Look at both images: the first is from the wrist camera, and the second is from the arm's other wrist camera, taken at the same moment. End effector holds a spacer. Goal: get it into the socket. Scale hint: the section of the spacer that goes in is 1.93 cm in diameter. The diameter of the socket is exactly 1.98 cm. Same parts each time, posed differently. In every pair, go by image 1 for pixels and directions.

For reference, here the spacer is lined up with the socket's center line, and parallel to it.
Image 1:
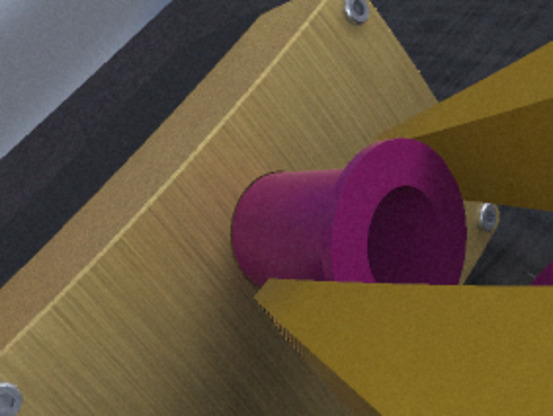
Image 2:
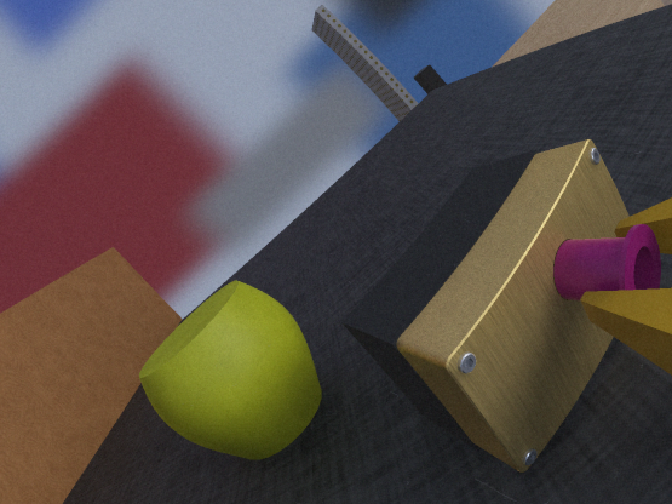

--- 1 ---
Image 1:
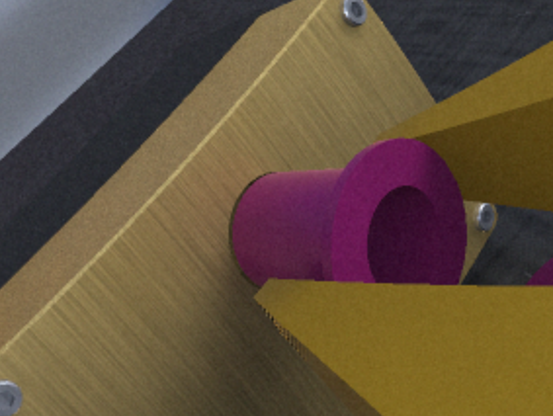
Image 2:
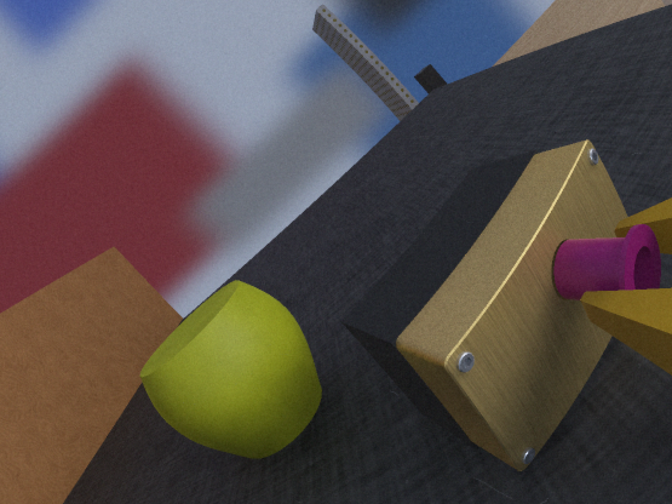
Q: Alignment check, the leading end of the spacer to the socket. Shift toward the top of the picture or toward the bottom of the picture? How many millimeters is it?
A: 0 mm
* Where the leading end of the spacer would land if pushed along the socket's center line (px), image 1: [277, 231]
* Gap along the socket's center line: 1 mm

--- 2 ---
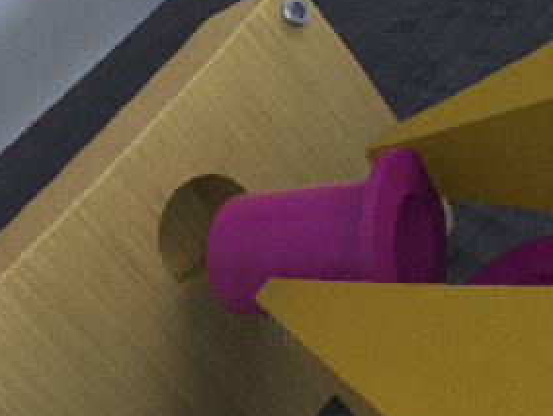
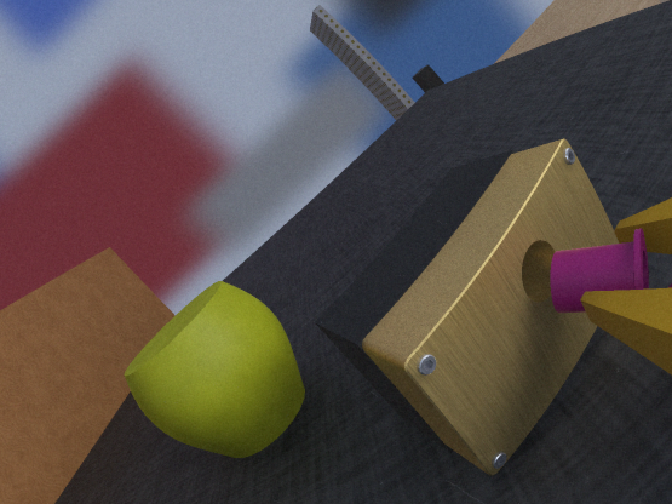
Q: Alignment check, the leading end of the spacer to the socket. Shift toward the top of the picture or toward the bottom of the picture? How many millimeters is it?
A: 3 mm up
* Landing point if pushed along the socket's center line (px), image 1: [226, 253]
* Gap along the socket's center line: 6 mm

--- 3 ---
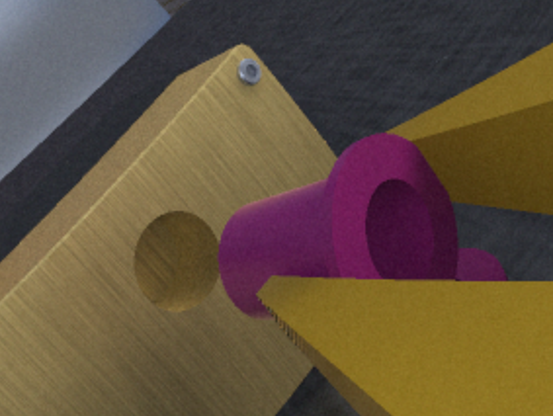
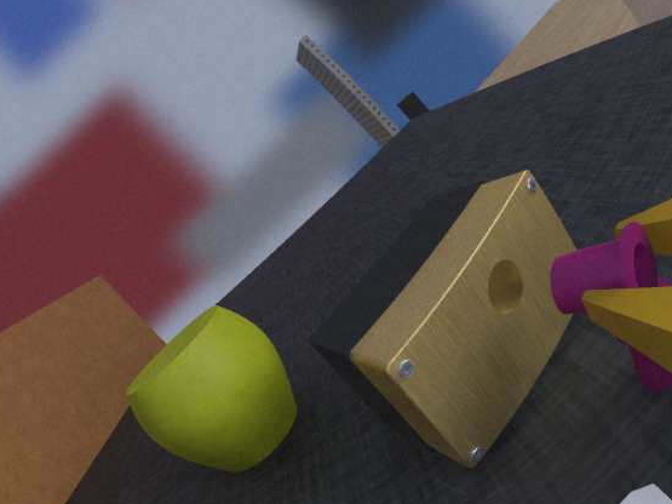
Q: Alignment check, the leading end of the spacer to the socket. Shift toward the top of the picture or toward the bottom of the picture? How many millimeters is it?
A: 1 mm down
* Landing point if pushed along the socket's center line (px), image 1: [187, 258]
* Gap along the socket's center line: 28 mm

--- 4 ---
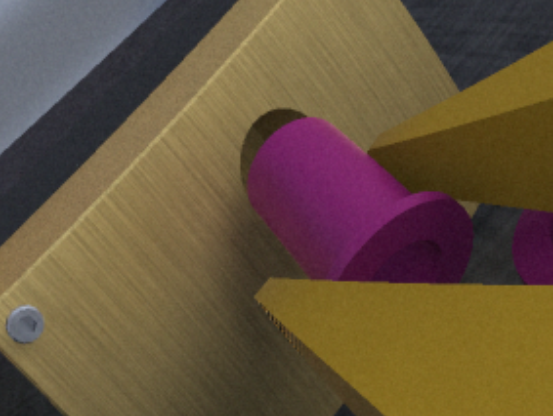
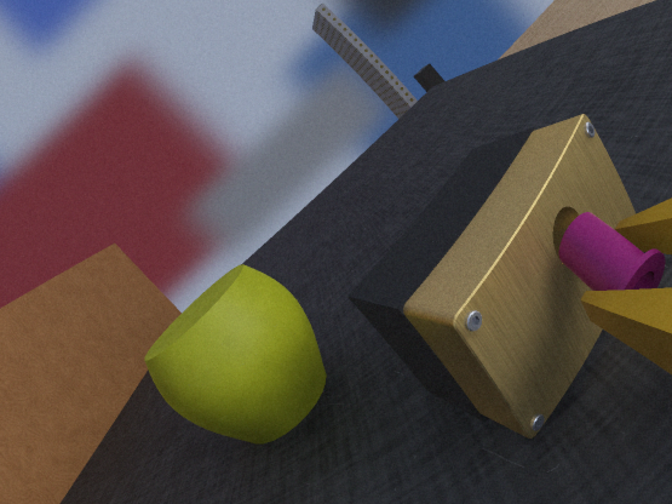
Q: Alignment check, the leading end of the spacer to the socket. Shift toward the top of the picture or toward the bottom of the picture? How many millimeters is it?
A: 1 mm up
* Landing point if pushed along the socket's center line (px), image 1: [280, 172]
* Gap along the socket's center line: 5 mm

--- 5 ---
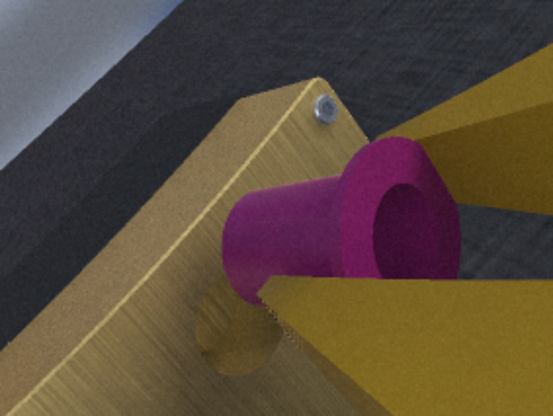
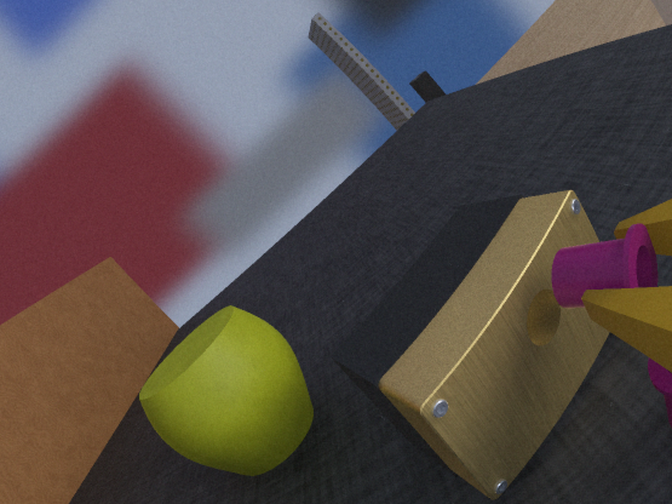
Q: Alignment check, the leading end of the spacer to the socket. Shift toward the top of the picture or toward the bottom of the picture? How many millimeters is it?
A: 13 mm down
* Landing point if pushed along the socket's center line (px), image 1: [231, 244]
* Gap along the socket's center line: 12 mm
